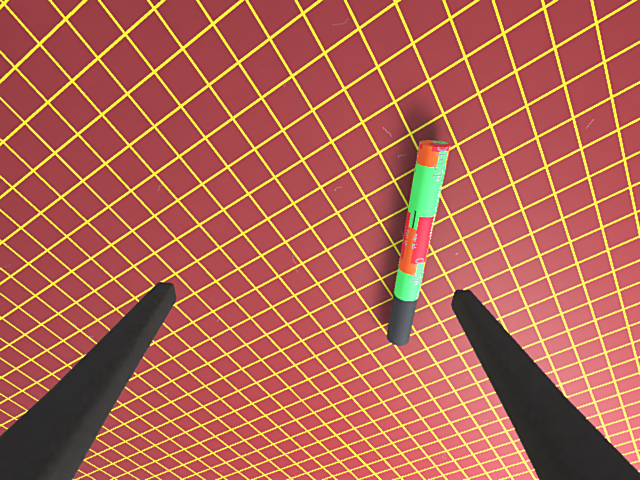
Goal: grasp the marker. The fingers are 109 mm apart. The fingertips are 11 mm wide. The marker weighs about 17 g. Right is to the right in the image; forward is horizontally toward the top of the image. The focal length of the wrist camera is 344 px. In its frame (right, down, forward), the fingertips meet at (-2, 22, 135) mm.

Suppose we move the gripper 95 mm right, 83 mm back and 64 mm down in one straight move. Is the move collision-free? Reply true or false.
true

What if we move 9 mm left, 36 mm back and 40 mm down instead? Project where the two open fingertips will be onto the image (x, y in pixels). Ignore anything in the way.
(198, 300) and (398, 304)

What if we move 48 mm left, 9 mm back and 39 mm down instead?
(112, 259) and (328, 264)

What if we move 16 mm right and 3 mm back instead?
(217, 297) and (492, 304)

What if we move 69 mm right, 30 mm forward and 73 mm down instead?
(342, 163) and (545, 169)
